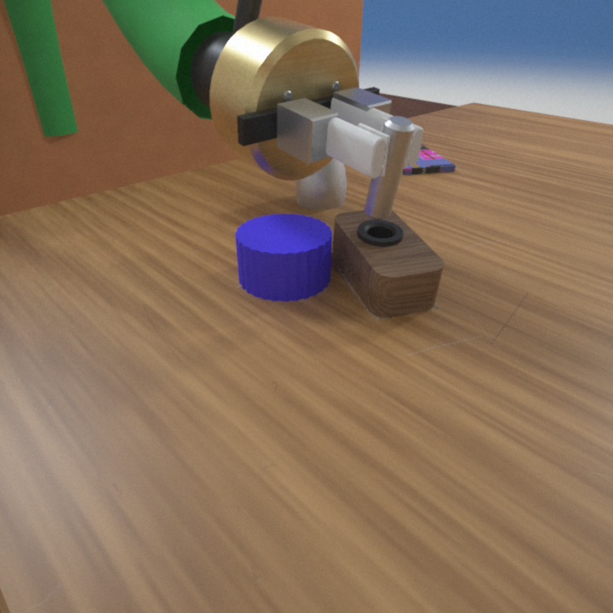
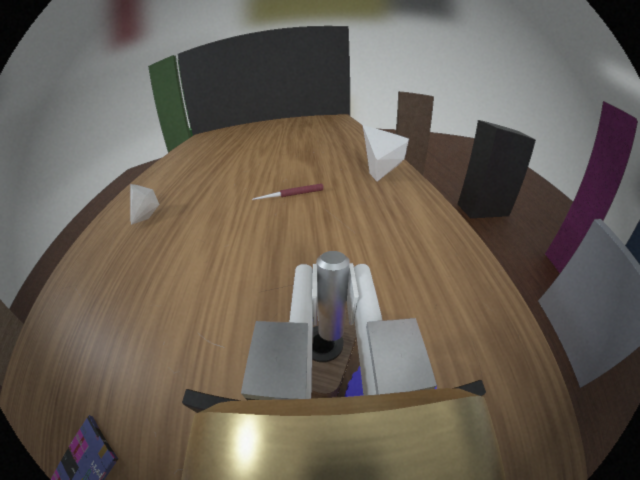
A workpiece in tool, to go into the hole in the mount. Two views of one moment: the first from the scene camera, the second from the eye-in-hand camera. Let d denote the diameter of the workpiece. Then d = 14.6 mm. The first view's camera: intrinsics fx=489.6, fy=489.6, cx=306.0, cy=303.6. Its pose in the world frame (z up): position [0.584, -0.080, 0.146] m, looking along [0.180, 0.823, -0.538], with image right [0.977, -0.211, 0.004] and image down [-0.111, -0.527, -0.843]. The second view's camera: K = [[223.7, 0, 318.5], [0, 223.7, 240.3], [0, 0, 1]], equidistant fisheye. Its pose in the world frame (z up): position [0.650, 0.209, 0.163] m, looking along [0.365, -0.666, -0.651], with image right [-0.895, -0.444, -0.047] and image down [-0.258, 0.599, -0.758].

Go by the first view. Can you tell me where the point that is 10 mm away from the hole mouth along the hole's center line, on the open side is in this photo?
(382, 214)

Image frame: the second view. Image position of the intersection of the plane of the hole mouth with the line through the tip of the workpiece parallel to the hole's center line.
(330, 342)

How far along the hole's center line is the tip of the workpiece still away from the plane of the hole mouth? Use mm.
11.7 mm

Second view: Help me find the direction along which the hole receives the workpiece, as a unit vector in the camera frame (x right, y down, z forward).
[0.02, 0.81, 0.58]

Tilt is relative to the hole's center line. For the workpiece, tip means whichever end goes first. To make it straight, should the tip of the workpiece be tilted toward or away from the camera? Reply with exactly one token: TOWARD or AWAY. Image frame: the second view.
AWAY

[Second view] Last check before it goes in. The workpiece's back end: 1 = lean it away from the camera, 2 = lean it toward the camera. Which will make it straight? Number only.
2

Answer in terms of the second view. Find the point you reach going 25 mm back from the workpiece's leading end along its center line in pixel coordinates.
(332, 301)

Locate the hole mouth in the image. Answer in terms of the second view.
(322, 342)

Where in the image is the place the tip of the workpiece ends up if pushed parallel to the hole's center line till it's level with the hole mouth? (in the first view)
(374, 232)

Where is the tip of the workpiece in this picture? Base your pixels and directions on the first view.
(376, 213)

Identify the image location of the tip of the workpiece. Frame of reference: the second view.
(331, 332)

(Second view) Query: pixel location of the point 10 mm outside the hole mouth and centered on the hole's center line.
(322, 334)

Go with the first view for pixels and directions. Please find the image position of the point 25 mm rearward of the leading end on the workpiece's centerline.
(387, 172)

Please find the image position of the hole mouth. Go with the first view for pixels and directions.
(380, 230)
